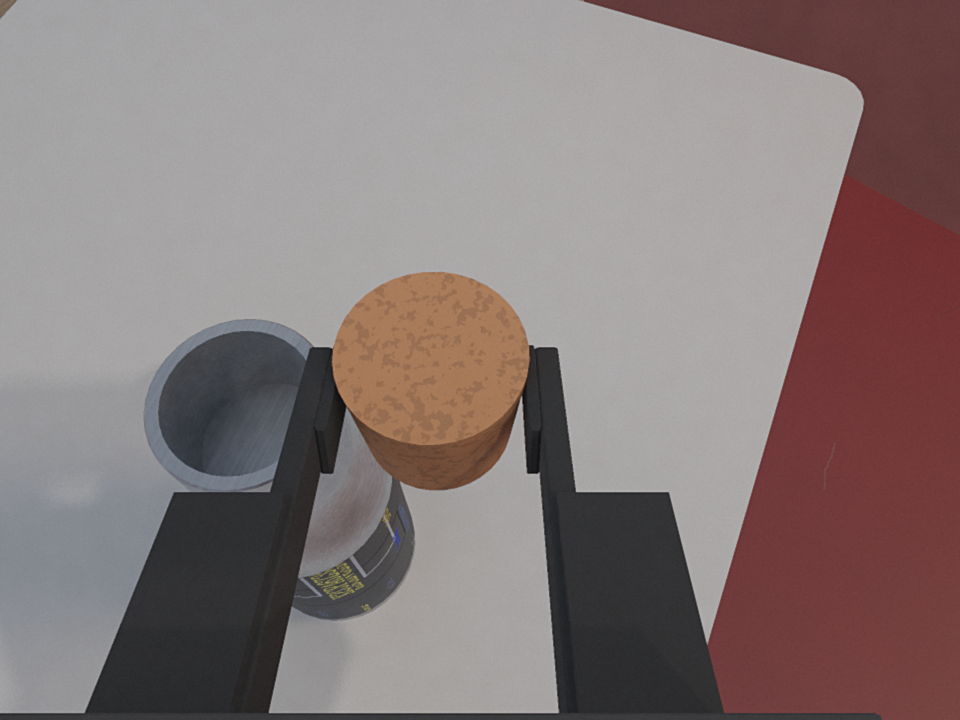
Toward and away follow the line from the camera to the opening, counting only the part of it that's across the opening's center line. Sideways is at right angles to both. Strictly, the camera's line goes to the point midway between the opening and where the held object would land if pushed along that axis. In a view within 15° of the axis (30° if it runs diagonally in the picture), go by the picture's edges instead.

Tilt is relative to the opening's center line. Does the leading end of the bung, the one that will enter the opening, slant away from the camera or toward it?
toward

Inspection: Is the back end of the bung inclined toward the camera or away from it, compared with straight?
The back end is inclined 2° away from the camera.

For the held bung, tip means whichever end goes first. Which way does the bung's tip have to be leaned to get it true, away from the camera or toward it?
Away

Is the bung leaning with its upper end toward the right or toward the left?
Its upper end is leaning toward the right.

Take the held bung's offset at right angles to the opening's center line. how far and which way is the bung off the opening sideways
29.8 mm right

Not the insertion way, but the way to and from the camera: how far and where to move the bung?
19.4 mm farther from the camera

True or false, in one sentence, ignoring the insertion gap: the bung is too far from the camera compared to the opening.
False, it is not too far from the camera.

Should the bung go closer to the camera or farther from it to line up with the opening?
Farther
